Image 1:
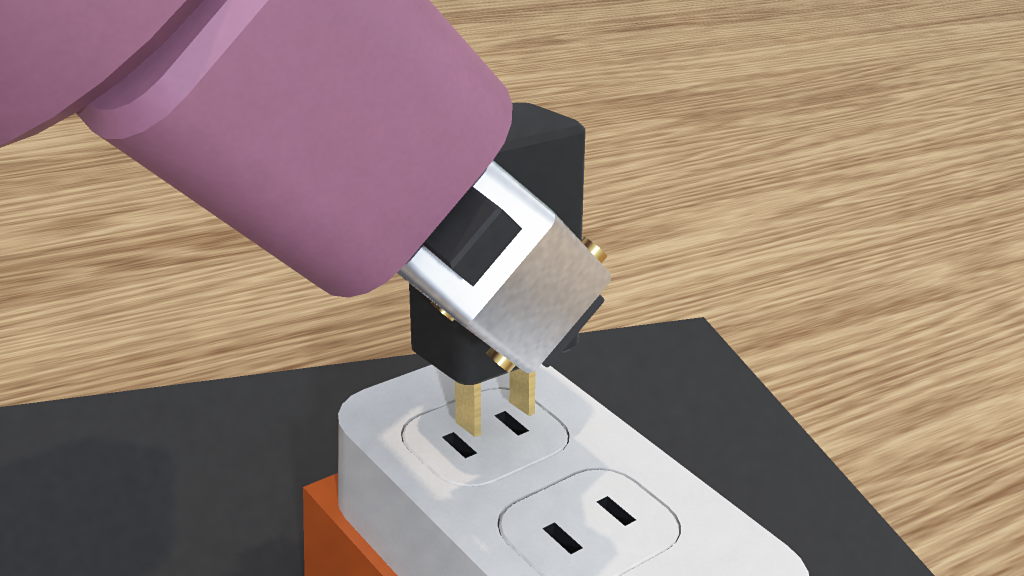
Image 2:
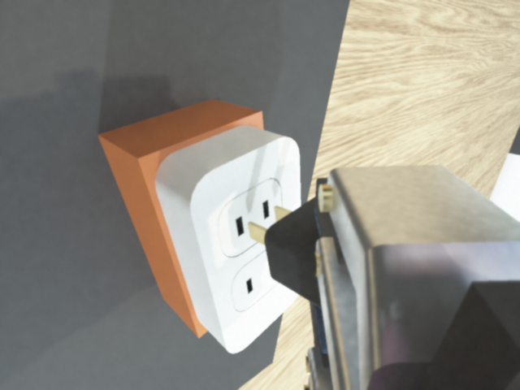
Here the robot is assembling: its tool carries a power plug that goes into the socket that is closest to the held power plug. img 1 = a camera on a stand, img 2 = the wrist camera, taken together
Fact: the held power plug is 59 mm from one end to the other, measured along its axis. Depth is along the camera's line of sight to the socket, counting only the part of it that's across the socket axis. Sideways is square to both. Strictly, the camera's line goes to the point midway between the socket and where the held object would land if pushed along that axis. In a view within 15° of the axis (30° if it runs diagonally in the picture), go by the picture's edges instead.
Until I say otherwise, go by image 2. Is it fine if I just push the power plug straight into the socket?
No. Tilt the power plug's tail end 5° down in the image and 5° farther from the camera, pivoting on its tip. Move the power plug 1 mm down in the image and 2 mm closer to the camera. Then push it straight in.
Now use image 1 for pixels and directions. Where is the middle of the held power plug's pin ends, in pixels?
(495, 419)
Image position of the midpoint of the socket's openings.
(485, 433)
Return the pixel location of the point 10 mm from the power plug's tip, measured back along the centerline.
(495, 374)
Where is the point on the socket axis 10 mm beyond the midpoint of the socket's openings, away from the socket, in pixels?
(489, 391)
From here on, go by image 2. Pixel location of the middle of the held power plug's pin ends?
(263, 221)
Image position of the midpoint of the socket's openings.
(253, 217)
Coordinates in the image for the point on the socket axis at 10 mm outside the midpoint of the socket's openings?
(273, 229)
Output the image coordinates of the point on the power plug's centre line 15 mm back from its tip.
(294, 234)
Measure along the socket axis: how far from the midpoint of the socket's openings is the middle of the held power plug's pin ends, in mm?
3 mm
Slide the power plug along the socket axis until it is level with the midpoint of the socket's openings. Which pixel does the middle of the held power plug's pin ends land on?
(256, 217)
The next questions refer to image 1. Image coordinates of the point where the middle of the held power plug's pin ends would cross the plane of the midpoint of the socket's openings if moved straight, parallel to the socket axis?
(494, 433)
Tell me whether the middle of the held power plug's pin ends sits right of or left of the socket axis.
right
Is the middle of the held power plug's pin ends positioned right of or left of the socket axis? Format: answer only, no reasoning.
right
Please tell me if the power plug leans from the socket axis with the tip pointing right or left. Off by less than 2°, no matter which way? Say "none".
right
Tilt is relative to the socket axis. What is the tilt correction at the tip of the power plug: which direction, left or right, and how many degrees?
Left, 5°
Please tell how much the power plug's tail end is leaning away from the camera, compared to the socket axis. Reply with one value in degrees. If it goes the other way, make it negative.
+5
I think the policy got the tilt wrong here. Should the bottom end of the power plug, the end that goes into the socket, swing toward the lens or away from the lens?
away
